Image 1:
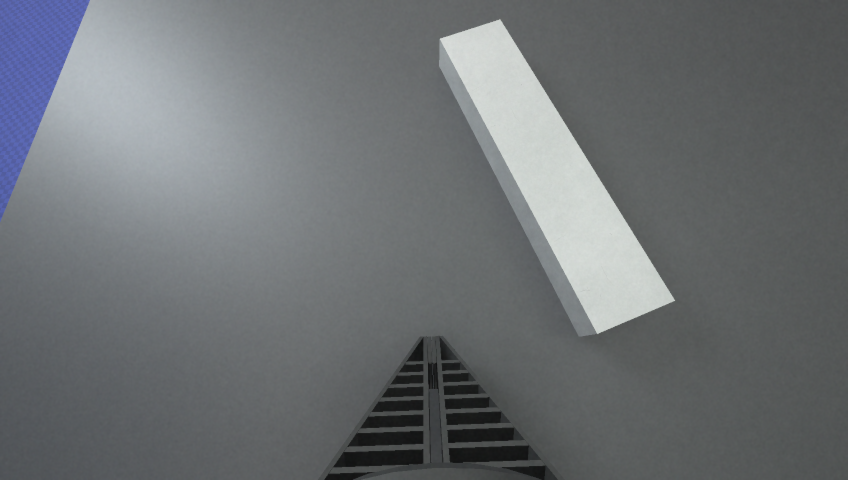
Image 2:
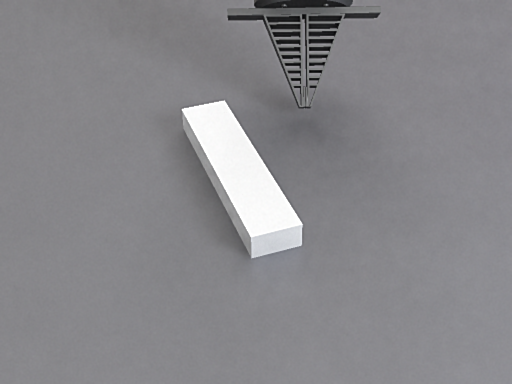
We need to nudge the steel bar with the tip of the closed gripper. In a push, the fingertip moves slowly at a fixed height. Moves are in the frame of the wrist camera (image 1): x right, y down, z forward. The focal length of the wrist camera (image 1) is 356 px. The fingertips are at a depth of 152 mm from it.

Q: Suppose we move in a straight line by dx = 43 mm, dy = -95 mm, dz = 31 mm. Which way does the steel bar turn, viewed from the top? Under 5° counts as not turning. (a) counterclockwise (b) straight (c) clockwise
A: c
